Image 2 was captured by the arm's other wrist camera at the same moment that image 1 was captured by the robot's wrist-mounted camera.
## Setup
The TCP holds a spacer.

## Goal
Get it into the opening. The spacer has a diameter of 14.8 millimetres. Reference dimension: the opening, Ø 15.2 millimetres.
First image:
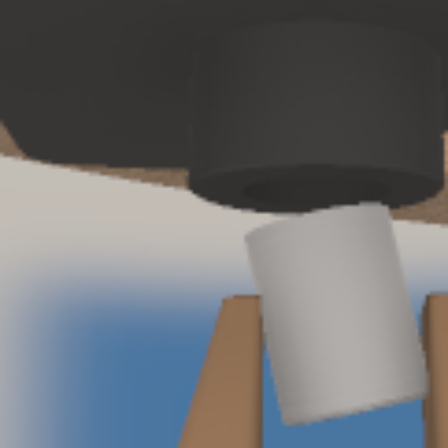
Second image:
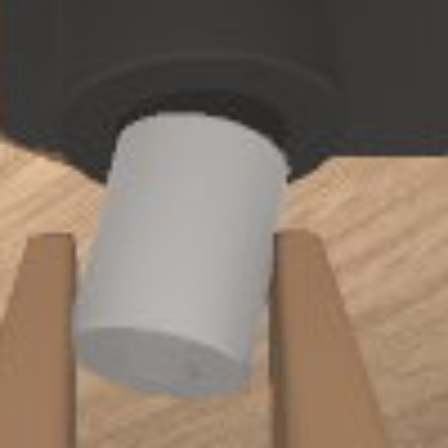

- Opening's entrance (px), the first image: [316, 192]
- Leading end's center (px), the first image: [316, 224]
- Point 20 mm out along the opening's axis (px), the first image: [316, 389]
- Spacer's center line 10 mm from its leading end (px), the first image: [337, 319]
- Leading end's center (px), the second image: [202, 160]
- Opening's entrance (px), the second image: [201, 136]
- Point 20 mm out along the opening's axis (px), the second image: [208, 343]
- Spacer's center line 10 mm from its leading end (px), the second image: [180, 260]
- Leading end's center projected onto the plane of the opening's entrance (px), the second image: [201, 130]
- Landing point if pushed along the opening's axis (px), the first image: [316, 194]
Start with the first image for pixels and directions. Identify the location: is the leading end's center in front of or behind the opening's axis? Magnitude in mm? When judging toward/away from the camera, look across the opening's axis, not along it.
1.0 mm behind
